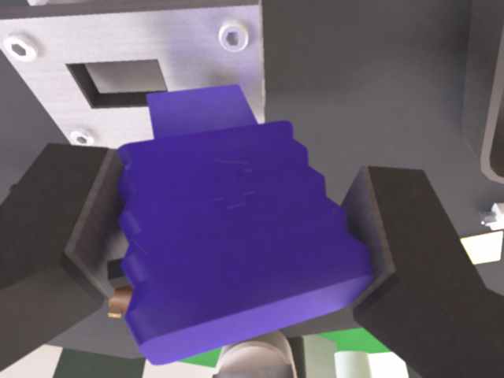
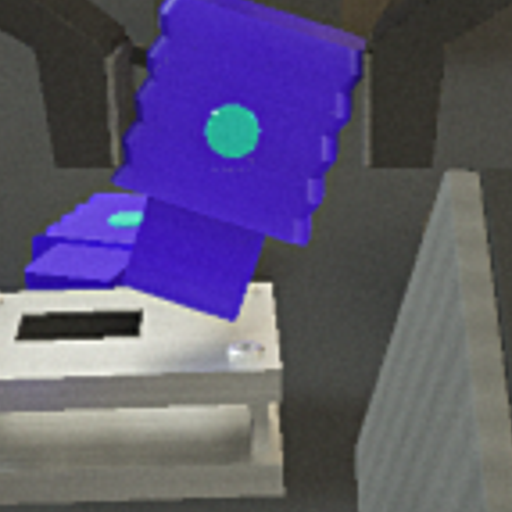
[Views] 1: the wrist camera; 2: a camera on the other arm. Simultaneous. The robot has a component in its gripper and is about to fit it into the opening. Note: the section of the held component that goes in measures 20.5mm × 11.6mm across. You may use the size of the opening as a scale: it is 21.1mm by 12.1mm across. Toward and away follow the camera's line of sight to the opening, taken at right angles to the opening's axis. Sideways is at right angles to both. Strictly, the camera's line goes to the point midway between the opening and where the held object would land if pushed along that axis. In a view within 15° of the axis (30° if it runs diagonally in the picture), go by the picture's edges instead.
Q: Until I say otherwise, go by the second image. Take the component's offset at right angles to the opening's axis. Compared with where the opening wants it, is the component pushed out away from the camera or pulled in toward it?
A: Pulled in
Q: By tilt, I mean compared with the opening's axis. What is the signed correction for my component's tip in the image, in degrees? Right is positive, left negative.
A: 18.9°
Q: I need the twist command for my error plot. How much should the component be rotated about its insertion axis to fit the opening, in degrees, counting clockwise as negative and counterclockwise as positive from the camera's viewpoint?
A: 8.0°
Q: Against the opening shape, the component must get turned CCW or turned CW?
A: CCW
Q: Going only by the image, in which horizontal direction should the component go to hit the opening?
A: Leftward
